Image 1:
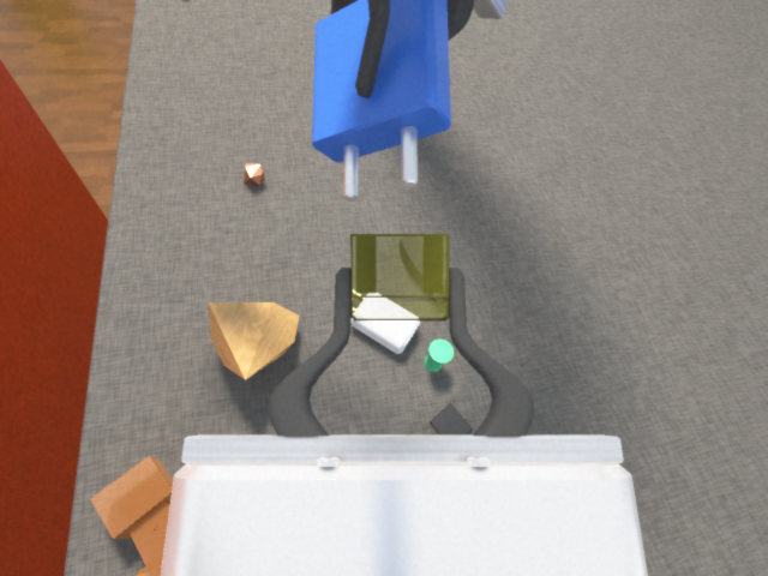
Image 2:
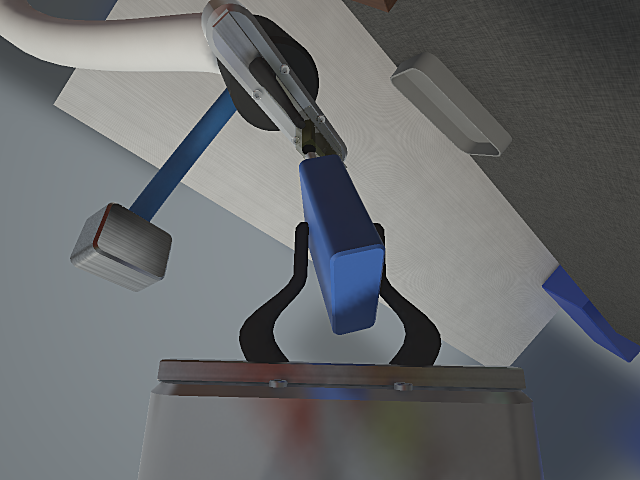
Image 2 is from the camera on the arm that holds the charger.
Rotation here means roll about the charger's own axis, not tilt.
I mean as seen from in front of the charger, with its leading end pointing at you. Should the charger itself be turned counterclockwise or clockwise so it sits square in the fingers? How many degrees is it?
3° counterclockwise
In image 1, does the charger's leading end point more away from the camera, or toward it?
Toward
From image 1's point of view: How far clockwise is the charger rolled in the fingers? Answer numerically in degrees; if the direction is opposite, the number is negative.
+3
